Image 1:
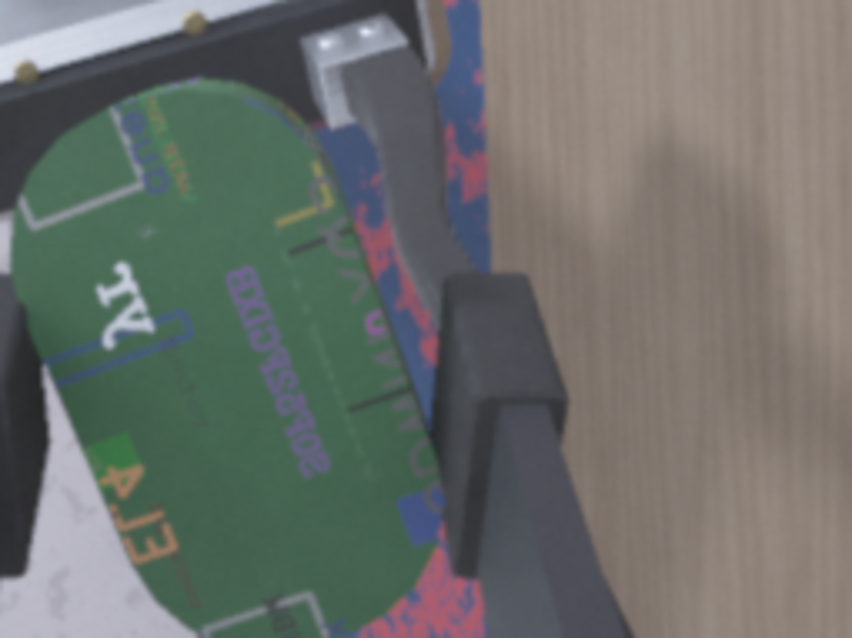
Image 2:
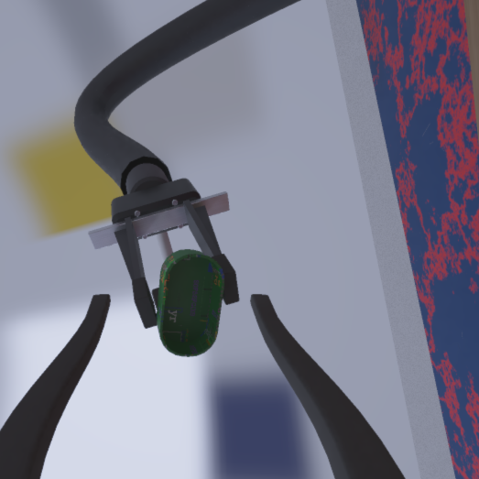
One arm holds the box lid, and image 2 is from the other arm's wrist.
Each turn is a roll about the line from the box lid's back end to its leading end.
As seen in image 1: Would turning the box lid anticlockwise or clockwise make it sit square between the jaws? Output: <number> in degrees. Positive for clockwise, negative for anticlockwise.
+21
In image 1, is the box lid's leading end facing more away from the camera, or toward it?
away
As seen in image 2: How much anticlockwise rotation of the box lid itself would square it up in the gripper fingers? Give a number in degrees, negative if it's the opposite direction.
+21
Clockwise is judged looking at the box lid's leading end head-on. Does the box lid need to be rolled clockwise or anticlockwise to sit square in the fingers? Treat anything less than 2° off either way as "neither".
anticlockwise
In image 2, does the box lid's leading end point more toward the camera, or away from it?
toward
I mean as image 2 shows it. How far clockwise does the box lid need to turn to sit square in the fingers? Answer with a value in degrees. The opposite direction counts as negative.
-21
